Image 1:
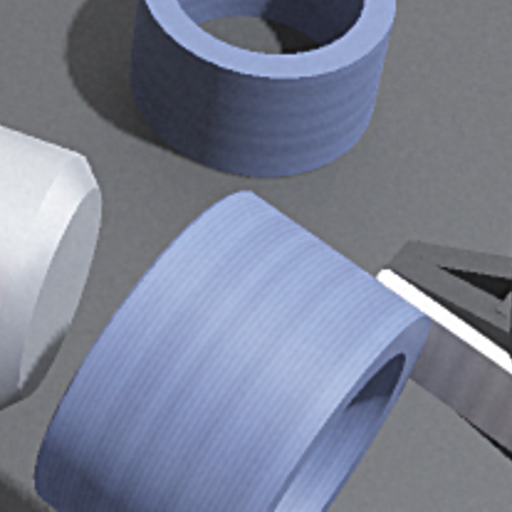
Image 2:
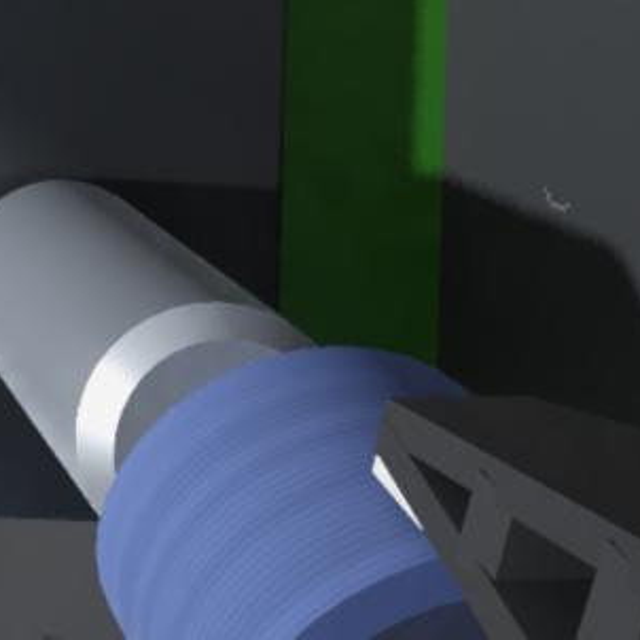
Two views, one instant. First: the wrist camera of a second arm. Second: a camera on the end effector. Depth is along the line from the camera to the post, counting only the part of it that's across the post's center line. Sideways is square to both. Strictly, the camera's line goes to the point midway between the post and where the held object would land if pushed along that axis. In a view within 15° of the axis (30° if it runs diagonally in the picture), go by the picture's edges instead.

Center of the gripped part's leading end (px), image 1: [147, 342]
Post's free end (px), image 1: [61, 292]
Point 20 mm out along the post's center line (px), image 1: [308, 384]
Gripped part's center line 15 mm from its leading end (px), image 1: [308, 464]
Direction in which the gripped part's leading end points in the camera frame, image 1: [-0.77, -0.50, 0.41]
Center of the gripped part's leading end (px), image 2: [297, 518]
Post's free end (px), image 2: [228, 453]
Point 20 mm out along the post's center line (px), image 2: [390, 619]
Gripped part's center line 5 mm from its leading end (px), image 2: [342, 579]
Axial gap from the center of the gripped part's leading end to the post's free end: 0.0074 m
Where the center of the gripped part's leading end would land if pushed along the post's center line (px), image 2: [244, 464]
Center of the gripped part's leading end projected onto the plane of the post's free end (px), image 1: [57, 308]
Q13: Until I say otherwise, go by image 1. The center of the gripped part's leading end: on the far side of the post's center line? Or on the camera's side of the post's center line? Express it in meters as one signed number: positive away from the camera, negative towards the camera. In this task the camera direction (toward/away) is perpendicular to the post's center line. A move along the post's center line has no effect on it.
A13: +0.0005
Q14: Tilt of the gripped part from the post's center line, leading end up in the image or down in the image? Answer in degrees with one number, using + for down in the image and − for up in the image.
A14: -16
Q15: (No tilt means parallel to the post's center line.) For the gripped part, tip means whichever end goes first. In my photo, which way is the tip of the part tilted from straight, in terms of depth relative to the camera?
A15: Away from the camera
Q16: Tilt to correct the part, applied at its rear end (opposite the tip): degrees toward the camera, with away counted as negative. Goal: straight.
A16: -5°
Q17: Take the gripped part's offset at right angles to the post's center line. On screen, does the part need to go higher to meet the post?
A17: Yes
